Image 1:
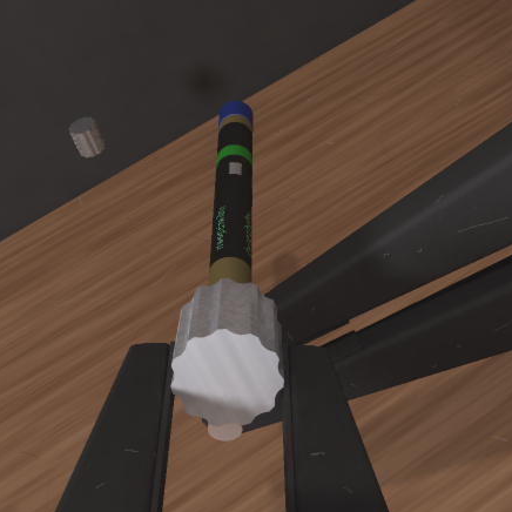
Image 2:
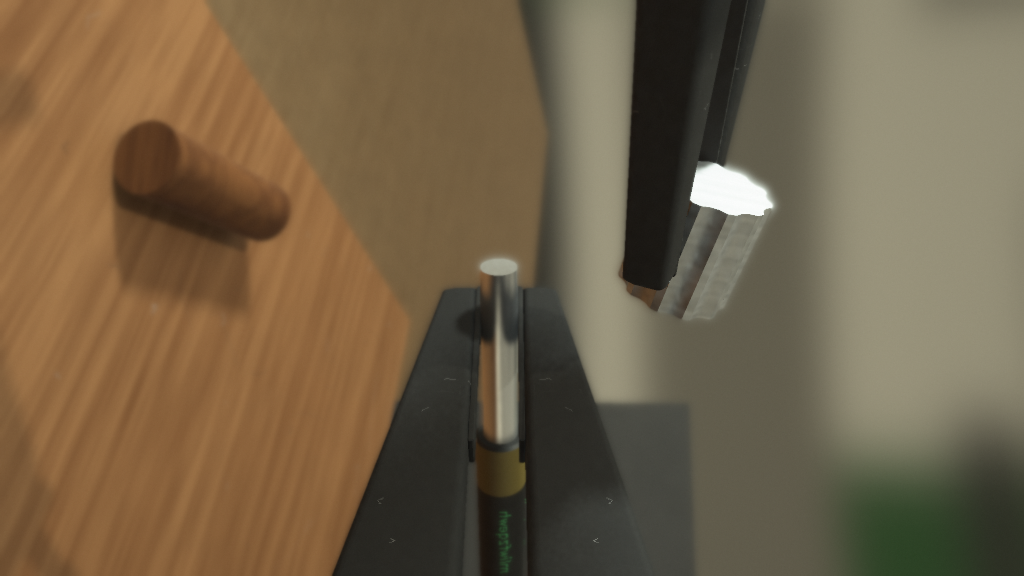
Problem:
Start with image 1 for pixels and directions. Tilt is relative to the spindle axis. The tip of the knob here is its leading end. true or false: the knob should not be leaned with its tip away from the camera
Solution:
true

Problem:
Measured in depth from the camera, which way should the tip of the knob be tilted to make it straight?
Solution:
Toward the camera

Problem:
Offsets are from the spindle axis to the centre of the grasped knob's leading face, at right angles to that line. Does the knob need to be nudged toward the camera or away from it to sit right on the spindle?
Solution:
Away from it

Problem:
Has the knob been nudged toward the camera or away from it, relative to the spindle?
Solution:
Toward it

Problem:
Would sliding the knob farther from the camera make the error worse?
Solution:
No
